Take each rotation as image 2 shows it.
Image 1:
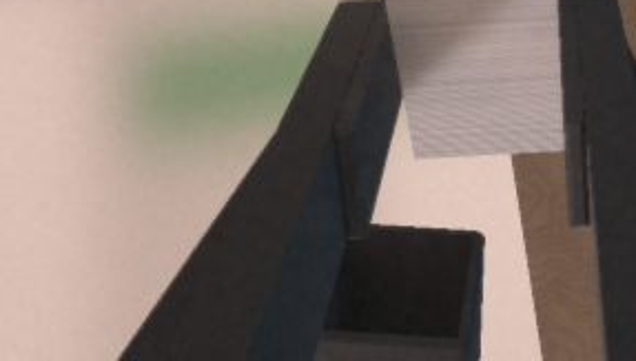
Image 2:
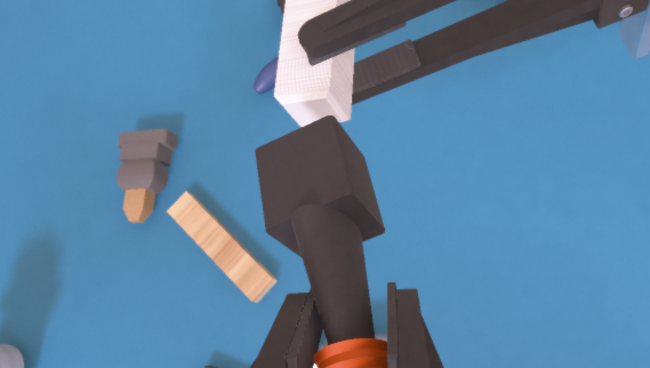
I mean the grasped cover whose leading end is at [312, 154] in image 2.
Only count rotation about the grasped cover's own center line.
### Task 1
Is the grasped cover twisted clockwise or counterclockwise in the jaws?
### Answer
Counterclockwise
